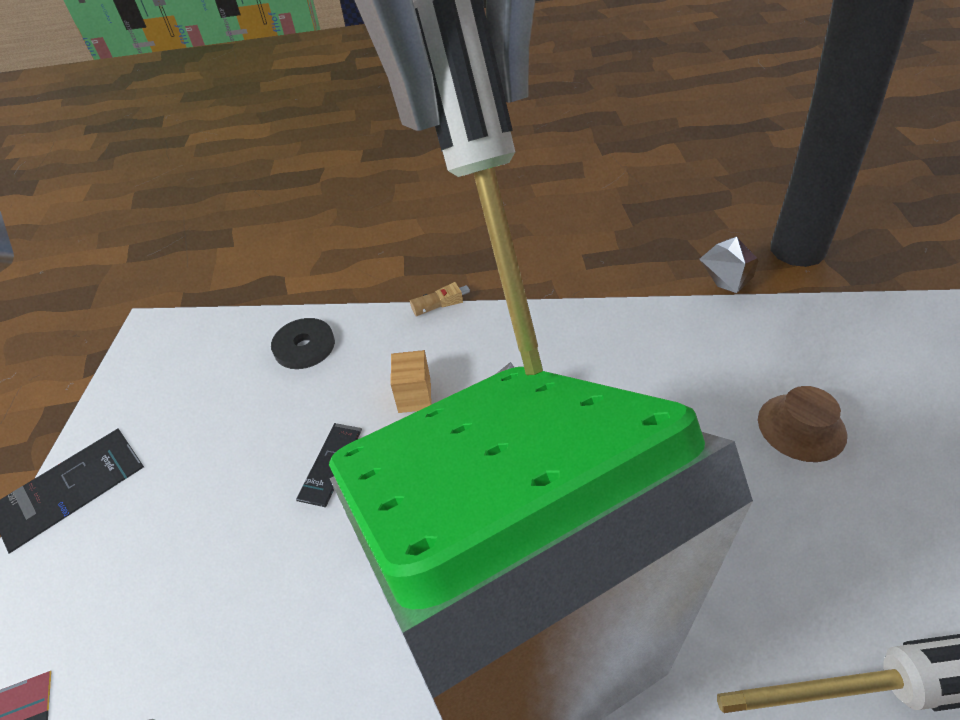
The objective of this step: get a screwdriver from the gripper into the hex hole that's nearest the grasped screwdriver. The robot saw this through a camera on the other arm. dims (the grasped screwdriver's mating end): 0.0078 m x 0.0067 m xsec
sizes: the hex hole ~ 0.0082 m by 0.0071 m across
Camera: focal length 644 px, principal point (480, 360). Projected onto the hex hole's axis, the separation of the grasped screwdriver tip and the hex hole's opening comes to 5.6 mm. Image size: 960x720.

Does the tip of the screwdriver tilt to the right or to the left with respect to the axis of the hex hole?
Left
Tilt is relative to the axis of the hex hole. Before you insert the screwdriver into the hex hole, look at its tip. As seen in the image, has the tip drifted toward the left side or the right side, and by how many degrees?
The left side, 6 degrees
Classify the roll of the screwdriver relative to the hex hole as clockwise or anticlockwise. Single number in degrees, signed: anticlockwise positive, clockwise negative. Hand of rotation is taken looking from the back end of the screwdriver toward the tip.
4
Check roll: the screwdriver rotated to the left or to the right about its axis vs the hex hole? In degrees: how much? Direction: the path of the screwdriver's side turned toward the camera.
Right, 4°
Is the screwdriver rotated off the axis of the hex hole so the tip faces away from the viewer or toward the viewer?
Away
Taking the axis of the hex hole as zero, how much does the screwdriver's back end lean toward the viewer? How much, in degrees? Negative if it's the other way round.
3
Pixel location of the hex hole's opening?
(544, 387)
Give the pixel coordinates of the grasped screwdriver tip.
(534, 372)
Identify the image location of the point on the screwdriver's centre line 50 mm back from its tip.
(503, 247)
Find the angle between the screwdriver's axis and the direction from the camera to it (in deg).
72°
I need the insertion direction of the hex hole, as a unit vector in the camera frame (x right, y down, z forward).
[0.35, 0.91, 0.21]
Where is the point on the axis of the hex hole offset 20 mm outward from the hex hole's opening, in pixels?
(527, 339)
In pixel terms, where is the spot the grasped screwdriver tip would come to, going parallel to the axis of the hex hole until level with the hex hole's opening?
(539, 385)
